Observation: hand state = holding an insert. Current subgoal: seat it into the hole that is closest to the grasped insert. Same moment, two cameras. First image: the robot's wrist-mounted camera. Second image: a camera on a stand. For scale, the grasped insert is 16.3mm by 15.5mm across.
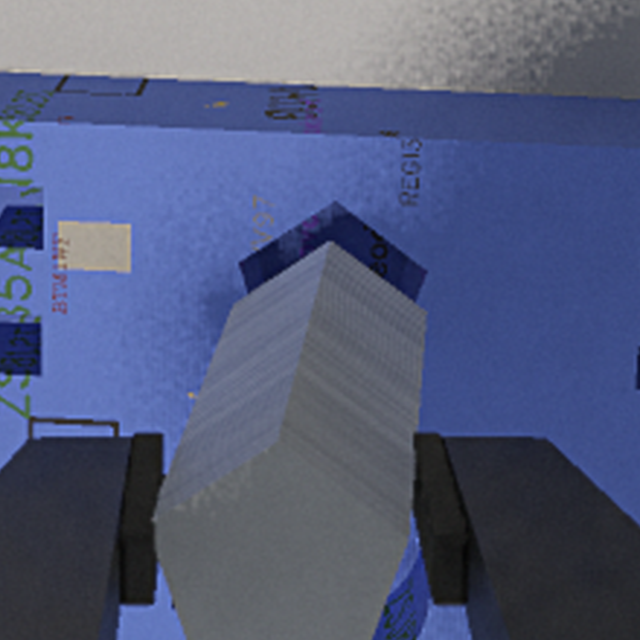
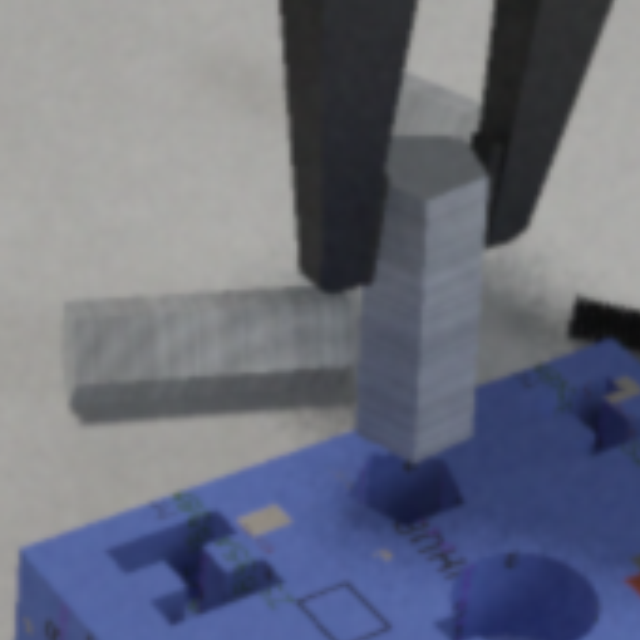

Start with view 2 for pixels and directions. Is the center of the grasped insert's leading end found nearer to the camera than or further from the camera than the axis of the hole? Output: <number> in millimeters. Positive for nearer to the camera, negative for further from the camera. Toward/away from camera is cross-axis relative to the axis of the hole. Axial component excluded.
0.1

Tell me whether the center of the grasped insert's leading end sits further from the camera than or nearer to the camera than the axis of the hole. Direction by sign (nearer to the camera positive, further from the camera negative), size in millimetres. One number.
0.1
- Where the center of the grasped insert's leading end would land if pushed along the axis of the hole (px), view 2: (406, 487)
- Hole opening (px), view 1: (331, 296)
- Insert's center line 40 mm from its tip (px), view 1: (282, 544)
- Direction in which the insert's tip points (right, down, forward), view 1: [0.12, -0.19, 0.97]

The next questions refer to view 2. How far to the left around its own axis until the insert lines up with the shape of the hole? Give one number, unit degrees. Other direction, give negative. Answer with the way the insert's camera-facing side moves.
2
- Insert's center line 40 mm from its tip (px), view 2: (425, 188)
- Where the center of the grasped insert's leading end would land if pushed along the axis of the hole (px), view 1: (330, 297)
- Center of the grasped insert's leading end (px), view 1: (329, 338)
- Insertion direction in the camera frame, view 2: [-0.13, 0.90, 0.41]

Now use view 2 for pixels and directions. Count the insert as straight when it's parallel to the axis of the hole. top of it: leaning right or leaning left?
left

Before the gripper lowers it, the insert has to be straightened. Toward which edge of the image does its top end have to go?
Right
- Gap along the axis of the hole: 11.3 mm
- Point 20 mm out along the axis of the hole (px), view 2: (420, 371)
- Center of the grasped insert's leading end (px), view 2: (413, 423)
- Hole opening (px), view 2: (406, 487)
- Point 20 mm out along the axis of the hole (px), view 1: (330, 373)

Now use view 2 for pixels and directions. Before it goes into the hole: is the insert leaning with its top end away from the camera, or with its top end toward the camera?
toward

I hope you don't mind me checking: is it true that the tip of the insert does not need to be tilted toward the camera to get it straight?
No

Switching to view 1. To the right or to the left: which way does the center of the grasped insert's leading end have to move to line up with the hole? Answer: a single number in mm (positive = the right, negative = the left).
0.1
